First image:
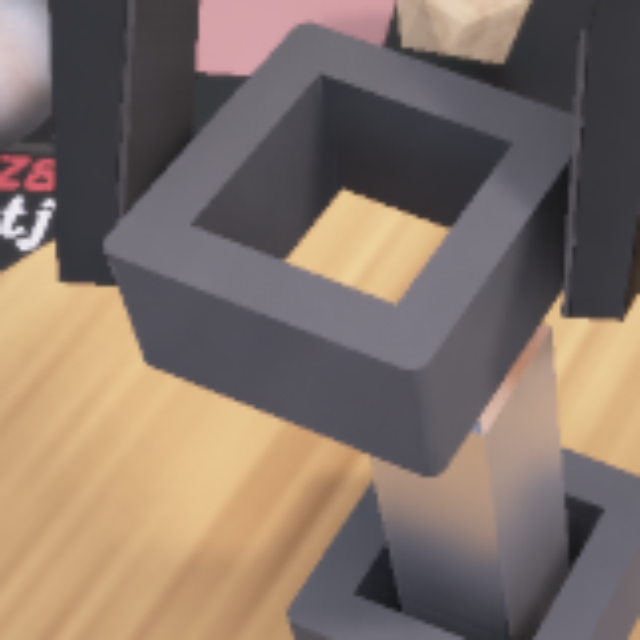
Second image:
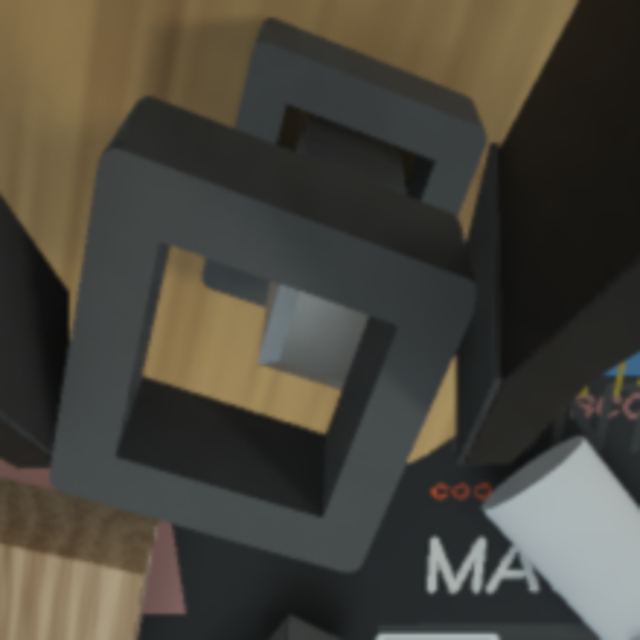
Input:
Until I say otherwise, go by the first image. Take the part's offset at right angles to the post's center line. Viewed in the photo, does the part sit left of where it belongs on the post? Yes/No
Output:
Yes
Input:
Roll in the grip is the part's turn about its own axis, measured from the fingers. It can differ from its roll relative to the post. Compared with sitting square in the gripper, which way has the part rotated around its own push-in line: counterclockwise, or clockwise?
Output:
It has rotated clockwise, by 20 degrees.
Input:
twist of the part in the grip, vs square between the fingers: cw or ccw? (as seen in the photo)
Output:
cw
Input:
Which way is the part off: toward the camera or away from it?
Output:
Away from the camera, 5.0 mm.
